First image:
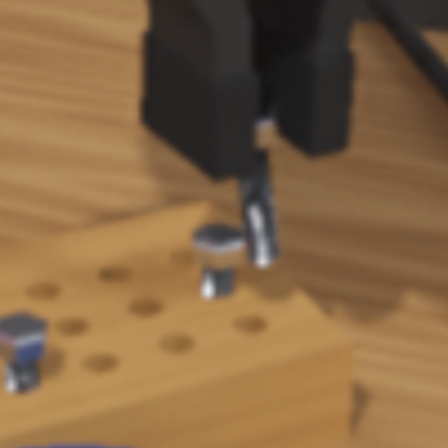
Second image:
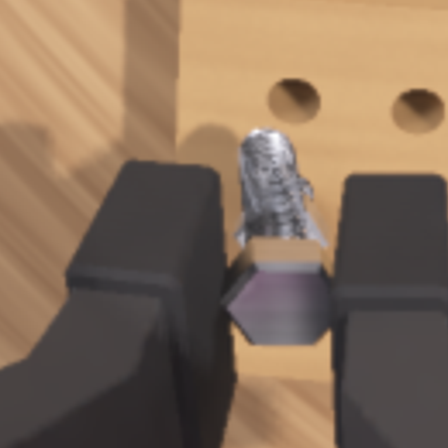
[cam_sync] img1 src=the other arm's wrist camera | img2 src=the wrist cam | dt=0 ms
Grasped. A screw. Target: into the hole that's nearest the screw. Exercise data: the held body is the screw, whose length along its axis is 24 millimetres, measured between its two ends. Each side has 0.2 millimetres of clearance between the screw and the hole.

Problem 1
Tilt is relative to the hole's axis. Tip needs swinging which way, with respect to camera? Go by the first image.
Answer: Toward the camera.

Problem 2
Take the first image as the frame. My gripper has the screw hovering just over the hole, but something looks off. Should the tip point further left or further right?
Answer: Further left.

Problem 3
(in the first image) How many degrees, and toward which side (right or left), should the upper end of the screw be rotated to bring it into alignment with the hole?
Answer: 7° to the right
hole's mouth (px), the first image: (250, 324)
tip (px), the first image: (263, 256)
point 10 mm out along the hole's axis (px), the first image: (252, 266)
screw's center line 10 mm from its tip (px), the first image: (256, 198)
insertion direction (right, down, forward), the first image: [0.00, 0.82, 0.57]
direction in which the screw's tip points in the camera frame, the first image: [0.12, 0.77, 0.62]
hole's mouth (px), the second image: (293, 101)
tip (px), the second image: (266, 150)
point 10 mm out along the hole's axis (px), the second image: (285, 148)
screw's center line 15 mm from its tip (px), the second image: (277, 240)
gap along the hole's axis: 0.0117 m
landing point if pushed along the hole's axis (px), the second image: (278, 96)
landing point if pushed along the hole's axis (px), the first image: (261, 323)
